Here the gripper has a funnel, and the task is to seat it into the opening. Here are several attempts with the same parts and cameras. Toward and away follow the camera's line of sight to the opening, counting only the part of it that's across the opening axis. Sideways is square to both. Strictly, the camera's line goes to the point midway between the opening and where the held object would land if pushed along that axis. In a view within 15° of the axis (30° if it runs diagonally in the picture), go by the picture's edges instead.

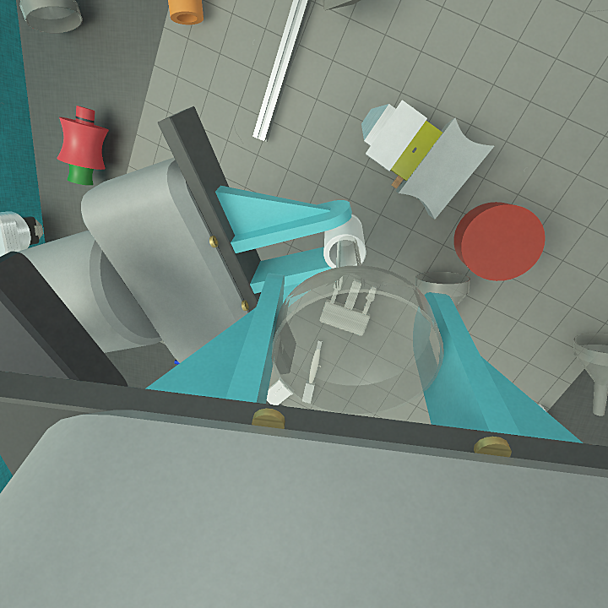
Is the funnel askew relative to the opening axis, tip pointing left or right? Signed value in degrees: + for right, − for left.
0
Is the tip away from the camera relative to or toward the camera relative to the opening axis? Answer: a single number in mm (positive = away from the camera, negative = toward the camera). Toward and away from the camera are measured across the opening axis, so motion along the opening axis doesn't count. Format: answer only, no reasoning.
-7.2
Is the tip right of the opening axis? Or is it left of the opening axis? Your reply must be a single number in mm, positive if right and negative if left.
1.2
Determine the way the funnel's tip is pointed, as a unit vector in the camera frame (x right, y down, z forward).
[0.08, -0.56, 0.82]

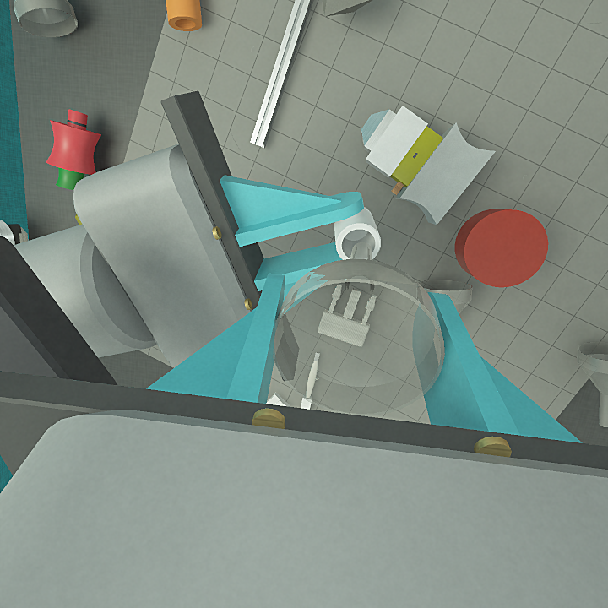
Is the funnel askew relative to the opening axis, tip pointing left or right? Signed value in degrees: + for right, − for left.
7
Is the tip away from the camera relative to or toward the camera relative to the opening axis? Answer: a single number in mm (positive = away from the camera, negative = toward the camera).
2.6
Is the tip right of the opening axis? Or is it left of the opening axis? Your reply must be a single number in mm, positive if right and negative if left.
0.7
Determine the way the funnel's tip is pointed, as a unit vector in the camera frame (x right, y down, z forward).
[0.18, -0.50, 0.85]

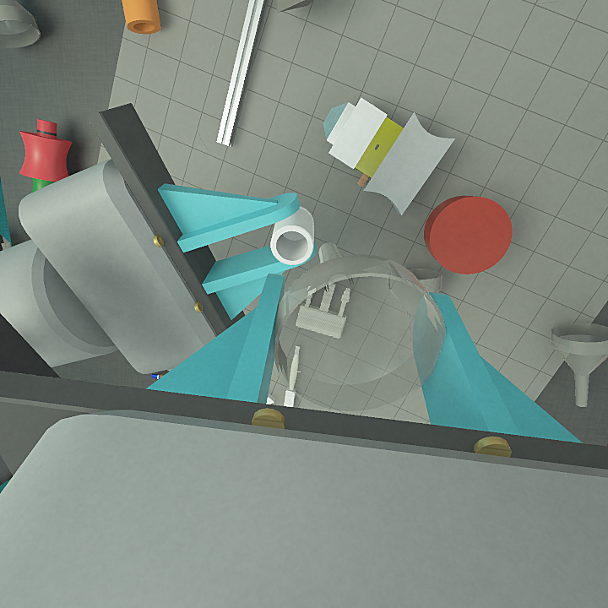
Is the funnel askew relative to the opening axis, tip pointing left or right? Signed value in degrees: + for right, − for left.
-5
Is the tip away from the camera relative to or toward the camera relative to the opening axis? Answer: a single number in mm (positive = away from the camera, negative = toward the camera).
0.7
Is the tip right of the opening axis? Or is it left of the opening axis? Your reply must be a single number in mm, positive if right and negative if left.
13.8
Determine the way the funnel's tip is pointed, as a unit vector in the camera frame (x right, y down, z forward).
[-0.04, -0.49, 0.87]

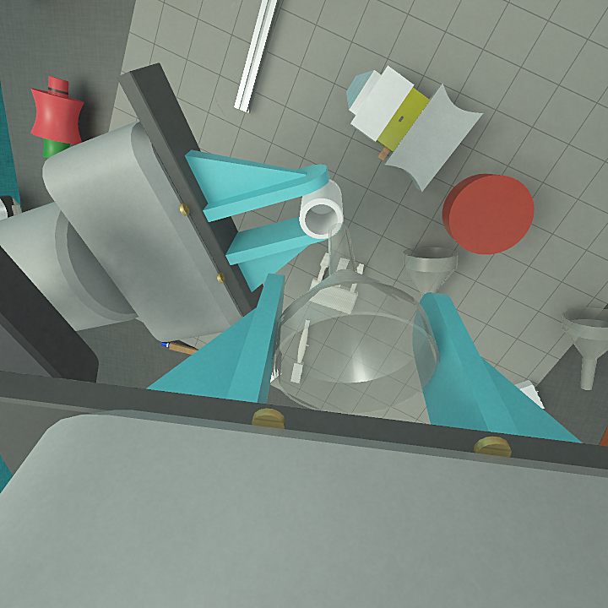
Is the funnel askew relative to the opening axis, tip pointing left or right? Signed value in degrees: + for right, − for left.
-2
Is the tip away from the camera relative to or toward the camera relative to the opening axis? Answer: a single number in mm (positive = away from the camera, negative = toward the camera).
1.5
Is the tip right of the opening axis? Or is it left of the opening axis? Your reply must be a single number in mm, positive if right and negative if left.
6.2
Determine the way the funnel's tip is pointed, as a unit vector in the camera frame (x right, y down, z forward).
[0.02, -0.68, 0.73]

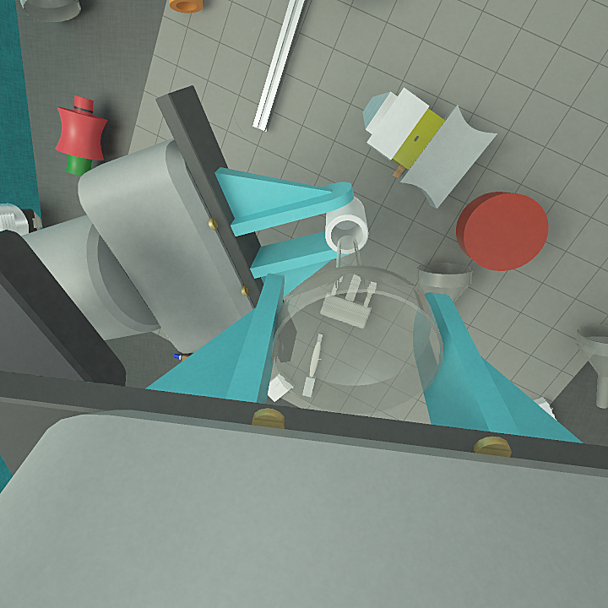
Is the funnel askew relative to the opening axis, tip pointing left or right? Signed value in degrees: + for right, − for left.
0
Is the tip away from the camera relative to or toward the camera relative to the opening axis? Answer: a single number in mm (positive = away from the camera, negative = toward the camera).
0.0
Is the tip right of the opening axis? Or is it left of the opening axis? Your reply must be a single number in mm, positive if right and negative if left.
0.0
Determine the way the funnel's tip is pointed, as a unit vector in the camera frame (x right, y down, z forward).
[0.08, -0.56, 0.82]

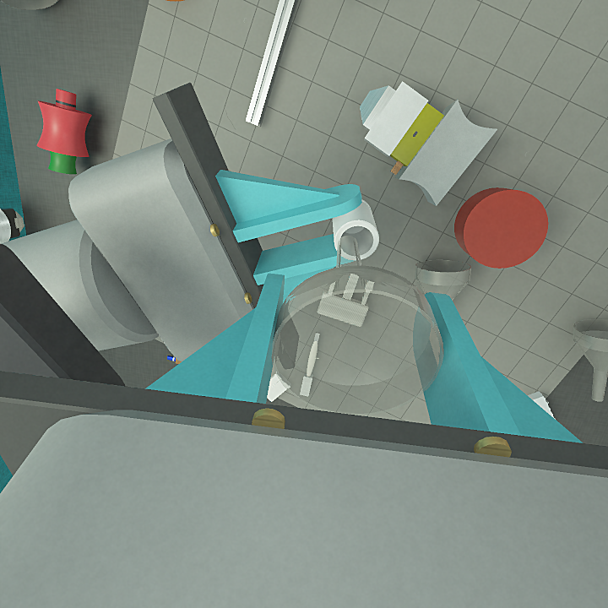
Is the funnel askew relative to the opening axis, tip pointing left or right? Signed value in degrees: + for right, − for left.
2
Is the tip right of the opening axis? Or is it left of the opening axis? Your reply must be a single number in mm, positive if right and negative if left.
-3.5
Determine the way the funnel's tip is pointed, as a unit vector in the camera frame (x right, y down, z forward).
[0.08, -0.56, 0.82]

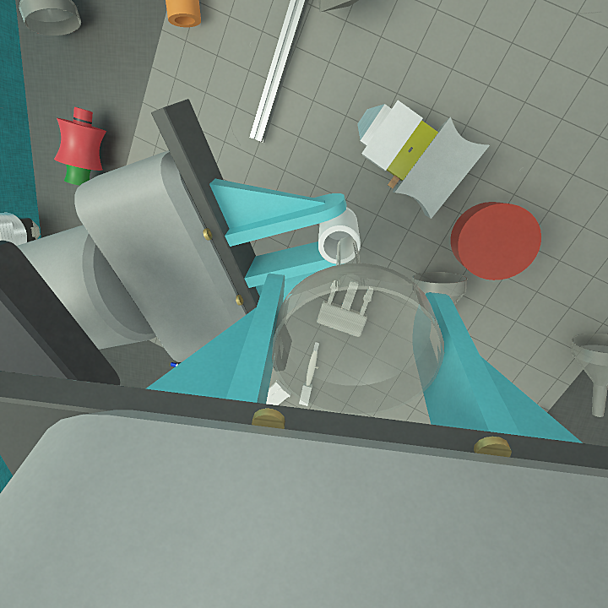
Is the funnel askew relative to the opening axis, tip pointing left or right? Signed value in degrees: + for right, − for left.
0
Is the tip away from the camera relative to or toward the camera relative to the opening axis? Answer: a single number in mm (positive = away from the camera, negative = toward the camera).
-3.0
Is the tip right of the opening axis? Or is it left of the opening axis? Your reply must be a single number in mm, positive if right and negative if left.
2.9
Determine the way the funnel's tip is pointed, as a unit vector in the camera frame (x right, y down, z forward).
[0.08, -0.55, 0.83]

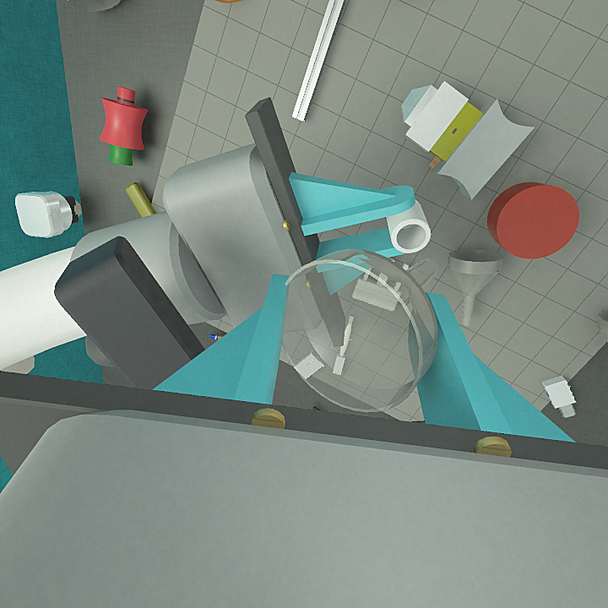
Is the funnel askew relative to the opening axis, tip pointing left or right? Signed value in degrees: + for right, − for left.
23
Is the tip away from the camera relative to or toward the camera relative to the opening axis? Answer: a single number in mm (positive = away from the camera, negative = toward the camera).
-3.4
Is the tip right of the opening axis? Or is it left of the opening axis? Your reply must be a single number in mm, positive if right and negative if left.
2.4
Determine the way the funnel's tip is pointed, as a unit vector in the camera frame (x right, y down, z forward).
[0.59, -0.34, 0.73]
